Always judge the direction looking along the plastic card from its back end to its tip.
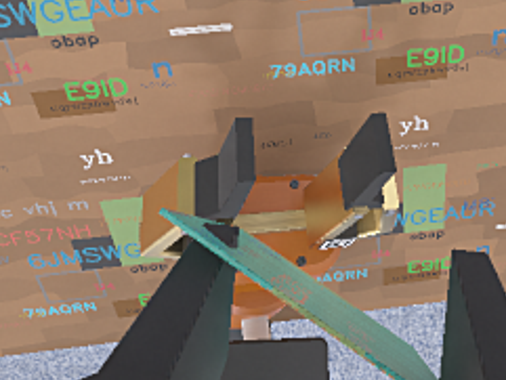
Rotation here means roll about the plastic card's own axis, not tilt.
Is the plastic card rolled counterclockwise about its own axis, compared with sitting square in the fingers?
no
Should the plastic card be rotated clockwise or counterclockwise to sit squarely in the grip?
counterclockwise
